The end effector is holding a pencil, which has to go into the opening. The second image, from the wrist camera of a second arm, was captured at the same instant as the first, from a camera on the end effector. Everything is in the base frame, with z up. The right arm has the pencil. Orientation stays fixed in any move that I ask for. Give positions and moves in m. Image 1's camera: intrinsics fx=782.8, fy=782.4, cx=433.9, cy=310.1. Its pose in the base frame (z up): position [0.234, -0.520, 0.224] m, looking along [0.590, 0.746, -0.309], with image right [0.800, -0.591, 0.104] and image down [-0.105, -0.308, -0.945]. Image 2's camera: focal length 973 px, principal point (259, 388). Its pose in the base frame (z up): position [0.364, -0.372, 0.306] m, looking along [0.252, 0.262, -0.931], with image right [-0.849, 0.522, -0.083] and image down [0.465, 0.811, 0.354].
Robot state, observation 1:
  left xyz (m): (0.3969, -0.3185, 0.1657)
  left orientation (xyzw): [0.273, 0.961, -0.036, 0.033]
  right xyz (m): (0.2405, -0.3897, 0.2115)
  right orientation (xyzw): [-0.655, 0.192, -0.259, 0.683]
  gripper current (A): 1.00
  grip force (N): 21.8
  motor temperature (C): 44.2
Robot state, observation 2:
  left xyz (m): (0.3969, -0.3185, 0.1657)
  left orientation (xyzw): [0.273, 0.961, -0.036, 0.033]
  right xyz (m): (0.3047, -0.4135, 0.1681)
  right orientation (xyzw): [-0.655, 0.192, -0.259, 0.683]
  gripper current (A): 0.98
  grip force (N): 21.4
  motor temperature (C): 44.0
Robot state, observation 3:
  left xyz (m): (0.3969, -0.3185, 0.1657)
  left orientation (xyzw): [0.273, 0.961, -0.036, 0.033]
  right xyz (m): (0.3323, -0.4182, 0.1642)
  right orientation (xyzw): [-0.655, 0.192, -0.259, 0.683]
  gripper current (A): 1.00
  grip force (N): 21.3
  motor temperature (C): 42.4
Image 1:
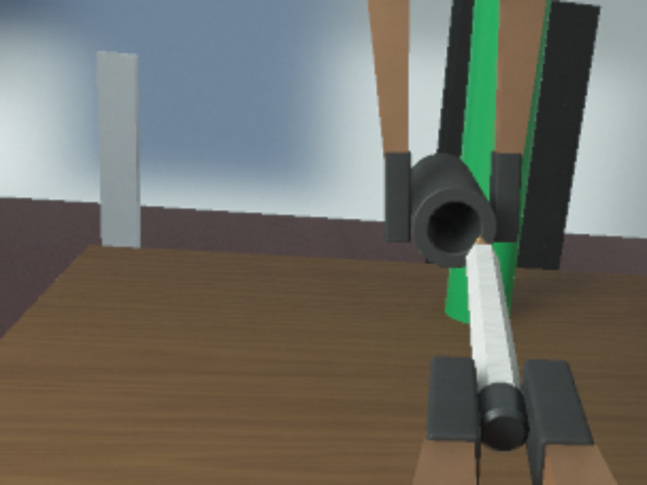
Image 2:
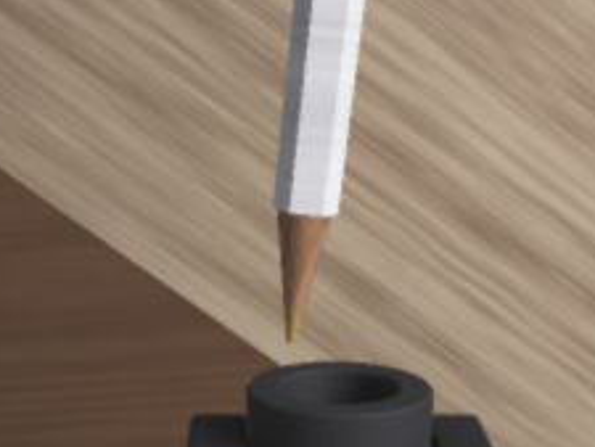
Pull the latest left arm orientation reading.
[0.273, 0.961, -0.036, 0.033]

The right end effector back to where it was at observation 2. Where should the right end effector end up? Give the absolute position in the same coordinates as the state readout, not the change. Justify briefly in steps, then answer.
Now at (0.3323, -0.4182, 0.1642)
Move by (-0.0276, 0.0047, 0.0039)
x: 0.3323 - 0.0276 = 0.3047
y: -0.4182 + 0.0047 = -0.4135
z: 0.1642 + 0.0039 = 0.1681
So: (0.3047, -0.4135, 0.1681)
